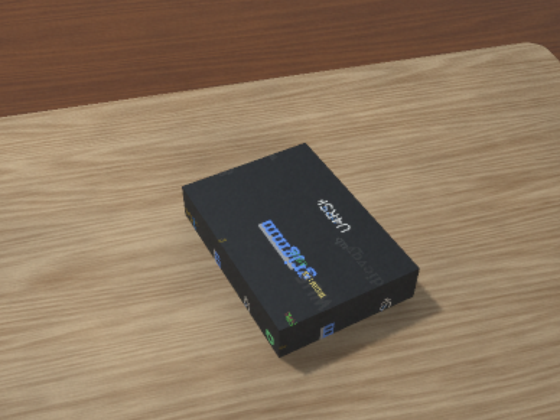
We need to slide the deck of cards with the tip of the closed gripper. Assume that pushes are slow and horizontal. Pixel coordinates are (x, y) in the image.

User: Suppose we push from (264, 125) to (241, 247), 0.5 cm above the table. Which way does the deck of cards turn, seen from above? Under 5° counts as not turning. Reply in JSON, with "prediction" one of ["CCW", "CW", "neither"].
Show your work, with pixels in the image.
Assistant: In the image, it goes mostly down.
The center of mass is at (293, 239). Projected to the push's height, it's at (293, 245).
The push's line passes left of the center of mass.
Pushing down, left of the center of mass, turns it counterclockwise.
Answer: {"prediction": "CCW"}
